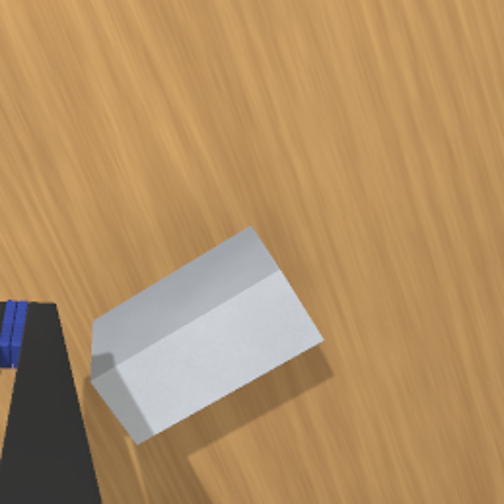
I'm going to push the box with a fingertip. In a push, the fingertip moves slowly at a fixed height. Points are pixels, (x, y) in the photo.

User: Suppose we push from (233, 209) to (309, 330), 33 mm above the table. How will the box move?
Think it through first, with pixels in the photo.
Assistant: In the photo, it goes mostly down.
The center of mass is at (196, 329). Projected to the push's height, it's at (200, 343).
The push's line passes right of the center of mass.
Pushing down, right of the center of mass, turns it clockwise.
Answer: It slides, and turns clockwise by about 45° (seen from above).
